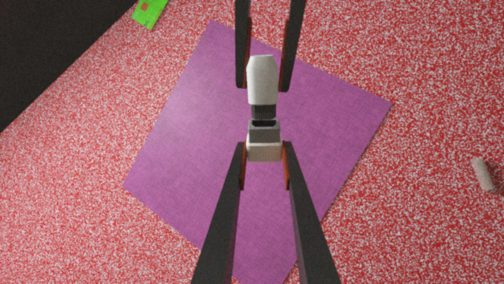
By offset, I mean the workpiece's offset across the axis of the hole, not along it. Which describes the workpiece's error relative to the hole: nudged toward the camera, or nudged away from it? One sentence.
It's nudged toward the camera.
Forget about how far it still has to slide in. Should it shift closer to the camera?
No
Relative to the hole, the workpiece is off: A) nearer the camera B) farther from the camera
A
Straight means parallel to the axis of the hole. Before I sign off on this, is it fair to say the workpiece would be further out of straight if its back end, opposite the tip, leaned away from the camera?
Yes
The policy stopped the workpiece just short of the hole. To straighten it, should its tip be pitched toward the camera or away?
Its tip should be pitched away from the camera.
